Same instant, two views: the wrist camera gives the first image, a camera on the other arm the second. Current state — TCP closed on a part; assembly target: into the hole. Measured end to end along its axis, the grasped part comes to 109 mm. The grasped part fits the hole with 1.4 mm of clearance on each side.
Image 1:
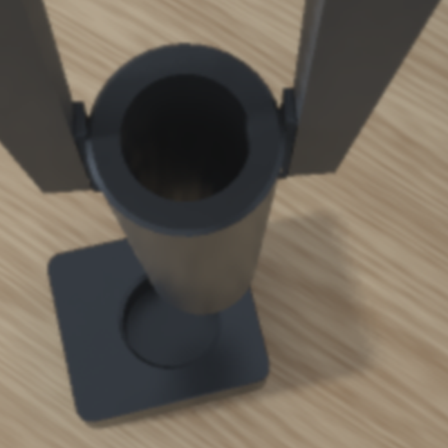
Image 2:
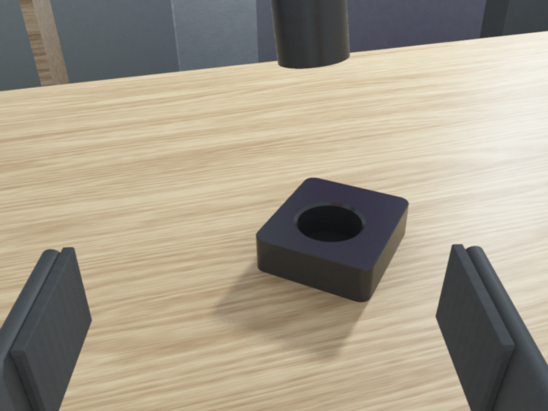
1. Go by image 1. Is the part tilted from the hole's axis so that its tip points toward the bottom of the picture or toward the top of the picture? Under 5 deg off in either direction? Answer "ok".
Up

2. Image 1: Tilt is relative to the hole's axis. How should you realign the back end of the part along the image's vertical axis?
Tilt it up

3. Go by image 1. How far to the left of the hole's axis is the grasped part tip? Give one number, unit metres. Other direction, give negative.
-0.0095

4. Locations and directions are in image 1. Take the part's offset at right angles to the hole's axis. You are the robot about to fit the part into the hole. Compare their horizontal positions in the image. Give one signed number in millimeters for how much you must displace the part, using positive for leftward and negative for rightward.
+9.5 mm

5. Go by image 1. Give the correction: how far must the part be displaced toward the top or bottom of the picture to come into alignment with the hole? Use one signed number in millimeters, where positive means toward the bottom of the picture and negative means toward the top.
-2.1 mm

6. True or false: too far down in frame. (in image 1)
True

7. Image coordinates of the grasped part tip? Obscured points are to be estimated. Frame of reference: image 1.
(201, 259)

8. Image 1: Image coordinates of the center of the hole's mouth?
(170, 317)

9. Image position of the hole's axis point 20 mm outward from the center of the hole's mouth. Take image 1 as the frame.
(167, 300)

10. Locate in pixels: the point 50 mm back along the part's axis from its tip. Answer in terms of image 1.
(196, 220)

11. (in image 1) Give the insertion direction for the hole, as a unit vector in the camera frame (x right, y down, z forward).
[-0.05, 0.28, 0.96]

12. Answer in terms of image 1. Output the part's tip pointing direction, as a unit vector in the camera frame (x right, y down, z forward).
[-0.05, 0.15, 0.99]

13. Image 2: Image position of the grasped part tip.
(313, 59)

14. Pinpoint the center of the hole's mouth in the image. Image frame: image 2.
(329, 220)

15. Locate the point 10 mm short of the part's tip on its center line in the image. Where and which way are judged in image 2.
(310, 27)

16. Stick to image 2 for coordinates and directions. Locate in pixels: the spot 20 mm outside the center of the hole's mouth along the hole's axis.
(331, 177)

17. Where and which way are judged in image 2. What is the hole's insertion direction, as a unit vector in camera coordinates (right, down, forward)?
[0.02, 0.84, 0.54]

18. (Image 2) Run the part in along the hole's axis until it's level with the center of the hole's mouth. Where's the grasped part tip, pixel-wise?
(310, 229)

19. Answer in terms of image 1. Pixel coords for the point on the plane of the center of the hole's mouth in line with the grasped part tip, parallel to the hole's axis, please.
(205, 325)

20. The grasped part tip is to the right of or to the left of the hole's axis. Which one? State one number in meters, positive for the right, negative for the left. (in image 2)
-0.0074

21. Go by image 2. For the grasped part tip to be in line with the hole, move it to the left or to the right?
Right
